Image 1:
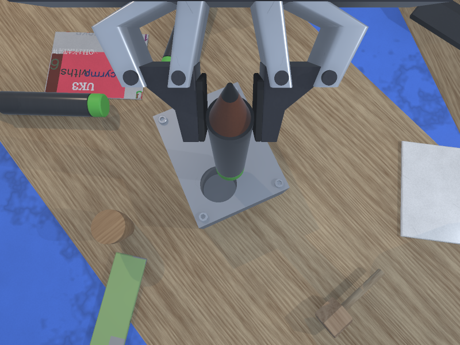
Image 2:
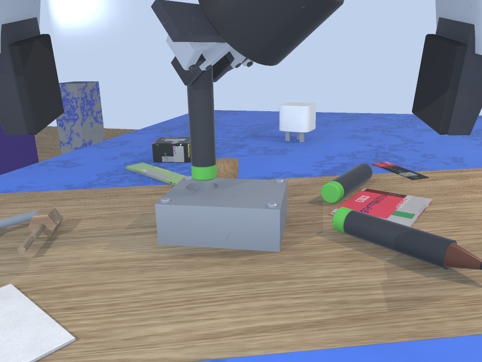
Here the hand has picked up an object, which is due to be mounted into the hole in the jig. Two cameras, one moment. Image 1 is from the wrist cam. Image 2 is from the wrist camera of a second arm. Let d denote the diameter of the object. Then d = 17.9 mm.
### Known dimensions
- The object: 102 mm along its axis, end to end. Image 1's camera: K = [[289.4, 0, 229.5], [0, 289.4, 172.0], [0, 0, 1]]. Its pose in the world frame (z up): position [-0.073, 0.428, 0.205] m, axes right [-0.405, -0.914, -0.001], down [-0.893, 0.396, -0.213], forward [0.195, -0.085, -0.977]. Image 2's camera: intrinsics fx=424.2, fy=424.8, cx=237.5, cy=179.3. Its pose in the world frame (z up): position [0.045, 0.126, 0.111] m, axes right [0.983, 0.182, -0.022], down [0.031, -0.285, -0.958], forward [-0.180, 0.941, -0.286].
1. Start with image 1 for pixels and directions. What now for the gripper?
Shift the object 7.7 mm left and 9.1 mm toward the bottom of the picture. Then push it straight in.

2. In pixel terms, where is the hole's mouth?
(218, 184)

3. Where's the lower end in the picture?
(230, 167)

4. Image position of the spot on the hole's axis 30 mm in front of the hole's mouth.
(216, 174)

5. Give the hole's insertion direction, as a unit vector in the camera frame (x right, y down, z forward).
[0.00, 0.21, 0.98]

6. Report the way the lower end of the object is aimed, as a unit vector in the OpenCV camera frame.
[0.00, 0.21, 0.98]

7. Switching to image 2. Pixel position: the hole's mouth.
(201, 186)

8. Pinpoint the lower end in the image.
(204, 177)

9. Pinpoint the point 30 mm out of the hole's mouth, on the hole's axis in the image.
(200, 147)

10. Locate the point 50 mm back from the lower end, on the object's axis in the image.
(201, 107)

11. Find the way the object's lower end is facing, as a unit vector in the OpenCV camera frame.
[0.02, 0.96, 0.29]

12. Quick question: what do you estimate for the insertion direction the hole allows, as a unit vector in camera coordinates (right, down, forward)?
[0.02, 0.96, 0.29]

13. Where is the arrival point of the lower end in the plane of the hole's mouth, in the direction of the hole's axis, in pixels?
(205, 191)

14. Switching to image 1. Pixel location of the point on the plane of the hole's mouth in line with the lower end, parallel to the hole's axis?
(230, 170)

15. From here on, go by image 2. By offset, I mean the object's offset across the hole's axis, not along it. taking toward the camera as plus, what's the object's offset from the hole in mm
+11.7 mm

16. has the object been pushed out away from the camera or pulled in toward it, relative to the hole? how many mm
pulled in toward the camera, 11.7 mm

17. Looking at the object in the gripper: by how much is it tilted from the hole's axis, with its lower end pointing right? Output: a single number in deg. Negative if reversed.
0
